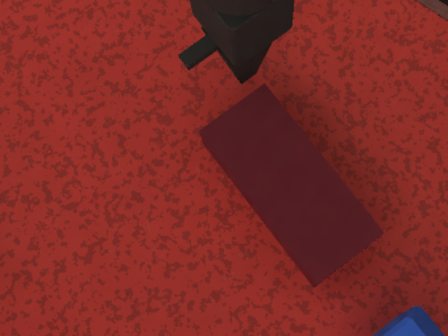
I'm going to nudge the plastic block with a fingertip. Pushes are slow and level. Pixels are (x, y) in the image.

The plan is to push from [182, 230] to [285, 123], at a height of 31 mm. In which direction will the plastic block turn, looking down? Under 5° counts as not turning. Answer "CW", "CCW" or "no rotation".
CW
